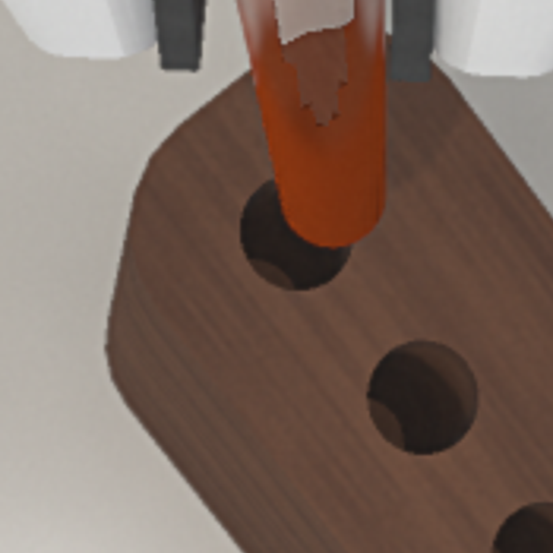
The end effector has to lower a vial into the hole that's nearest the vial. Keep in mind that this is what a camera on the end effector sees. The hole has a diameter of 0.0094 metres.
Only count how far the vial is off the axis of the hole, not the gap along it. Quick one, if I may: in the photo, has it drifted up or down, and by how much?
Up, 1 mm

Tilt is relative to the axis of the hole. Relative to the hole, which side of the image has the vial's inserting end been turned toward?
Right

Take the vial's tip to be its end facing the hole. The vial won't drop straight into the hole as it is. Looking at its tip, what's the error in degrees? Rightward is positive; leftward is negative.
+9°

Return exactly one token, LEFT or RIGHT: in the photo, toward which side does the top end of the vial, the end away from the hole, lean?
LEFT

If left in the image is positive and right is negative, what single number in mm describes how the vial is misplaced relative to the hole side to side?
-2 mm

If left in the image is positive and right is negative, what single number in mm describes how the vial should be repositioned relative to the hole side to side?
+2 mm

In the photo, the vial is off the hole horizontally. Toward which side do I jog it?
The left side
